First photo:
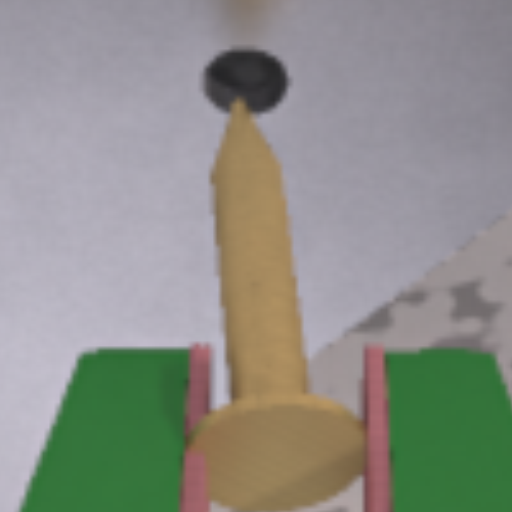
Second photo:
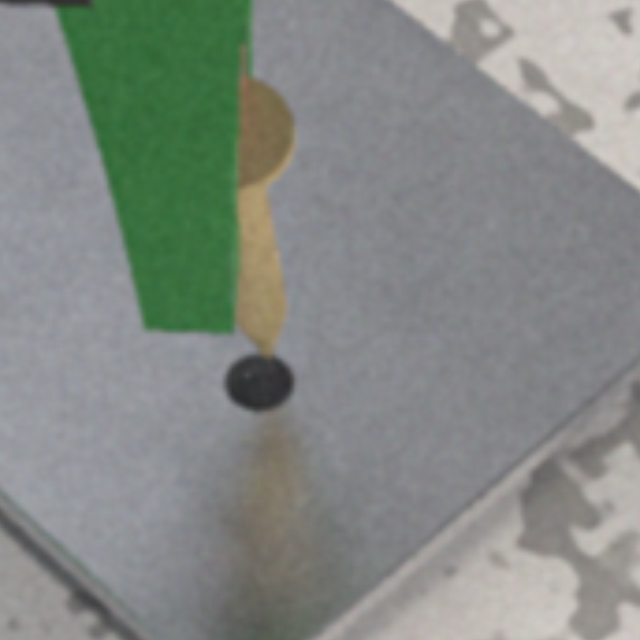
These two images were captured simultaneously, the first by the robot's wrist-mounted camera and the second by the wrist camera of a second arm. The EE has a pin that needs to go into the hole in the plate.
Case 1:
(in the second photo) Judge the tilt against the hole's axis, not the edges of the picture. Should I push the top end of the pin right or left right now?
Right
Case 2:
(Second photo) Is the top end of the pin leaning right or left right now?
Left
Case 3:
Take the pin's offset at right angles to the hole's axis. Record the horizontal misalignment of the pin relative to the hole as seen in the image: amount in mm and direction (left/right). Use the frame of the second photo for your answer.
1.0 mm right
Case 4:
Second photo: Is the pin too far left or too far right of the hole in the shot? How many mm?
Right, 1.0 mm
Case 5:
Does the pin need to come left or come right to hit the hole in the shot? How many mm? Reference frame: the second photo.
Left, 1.0 mm
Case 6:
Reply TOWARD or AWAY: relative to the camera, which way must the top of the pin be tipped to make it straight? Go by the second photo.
AWAY
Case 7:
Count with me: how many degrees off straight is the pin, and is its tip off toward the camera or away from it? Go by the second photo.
4 degrees, away from the camera.
